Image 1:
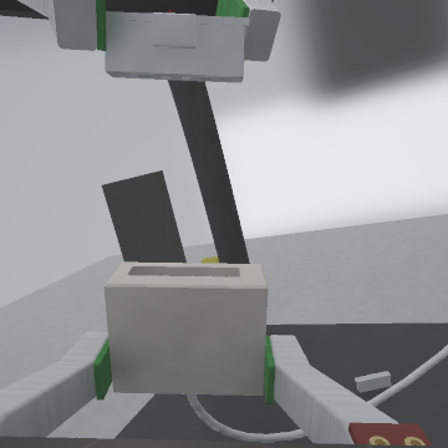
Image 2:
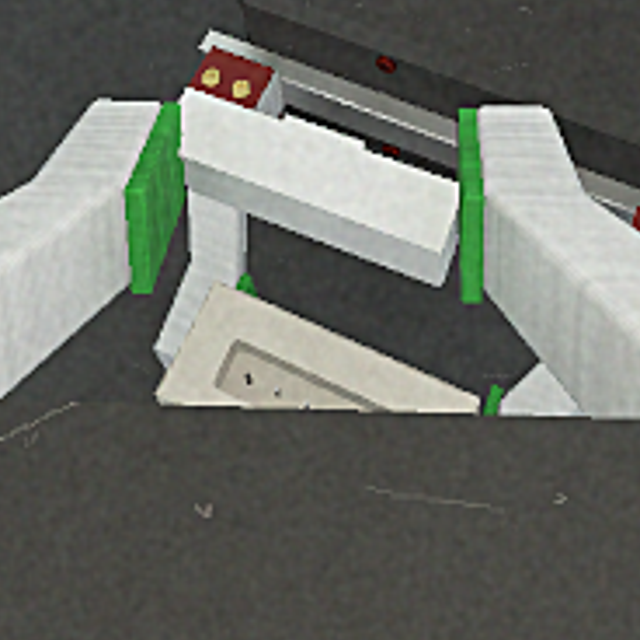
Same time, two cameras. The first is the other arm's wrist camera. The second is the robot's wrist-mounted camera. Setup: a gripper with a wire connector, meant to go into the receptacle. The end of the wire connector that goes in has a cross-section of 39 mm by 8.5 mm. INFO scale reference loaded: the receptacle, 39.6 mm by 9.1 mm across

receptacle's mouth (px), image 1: [184, 271]
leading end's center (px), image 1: [175, 77]
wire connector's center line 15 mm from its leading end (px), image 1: [176, 20]
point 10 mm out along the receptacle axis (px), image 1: [184, 244]
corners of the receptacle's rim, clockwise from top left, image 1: [132, 266], [239, 267], [240, 276], [126, 275]
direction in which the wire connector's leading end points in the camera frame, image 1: [-0.04, 0.97, 0.22]
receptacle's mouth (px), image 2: [320, 407]
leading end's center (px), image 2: [321, 209]
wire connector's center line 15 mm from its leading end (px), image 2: [306, 165]
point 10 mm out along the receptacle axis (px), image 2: [317, 389]
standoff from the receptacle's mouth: 63.5 mm
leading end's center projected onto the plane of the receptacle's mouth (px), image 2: [342, 363]
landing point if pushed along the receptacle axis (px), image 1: [180, 280]
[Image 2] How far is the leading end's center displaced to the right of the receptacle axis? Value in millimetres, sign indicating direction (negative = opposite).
5.2
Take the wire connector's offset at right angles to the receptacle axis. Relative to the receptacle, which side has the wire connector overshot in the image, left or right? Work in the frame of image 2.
Right
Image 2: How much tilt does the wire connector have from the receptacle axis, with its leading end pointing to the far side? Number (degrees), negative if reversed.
3.1
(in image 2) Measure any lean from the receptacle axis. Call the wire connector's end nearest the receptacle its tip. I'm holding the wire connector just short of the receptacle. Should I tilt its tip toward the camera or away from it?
Toward the camera.
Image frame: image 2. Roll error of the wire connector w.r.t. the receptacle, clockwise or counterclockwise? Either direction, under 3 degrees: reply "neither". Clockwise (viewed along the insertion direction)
neither
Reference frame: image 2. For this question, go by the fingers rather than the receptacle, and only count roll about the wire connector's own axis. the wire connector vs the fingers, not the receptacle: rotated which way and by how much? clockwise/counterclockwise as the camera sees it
clockwise, 20.3°
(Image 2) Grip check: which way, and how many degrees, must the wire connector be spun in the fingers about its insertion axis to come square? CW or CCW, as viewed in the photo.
CCW 20.3°
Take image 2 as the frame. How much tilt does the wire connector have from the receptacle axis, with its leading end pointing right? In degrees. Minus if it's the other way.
4.4
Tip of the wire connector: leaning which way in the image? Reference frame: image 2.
Right
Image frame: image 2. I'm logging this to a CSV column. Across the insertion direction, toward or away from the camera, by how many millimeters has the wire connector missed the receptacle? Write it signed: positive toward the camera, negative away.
-6.5
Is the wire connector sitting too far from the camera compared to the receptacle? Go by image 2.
Yes
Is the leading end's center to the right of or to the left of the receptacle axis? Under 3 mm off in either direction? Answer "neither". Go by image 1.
neither
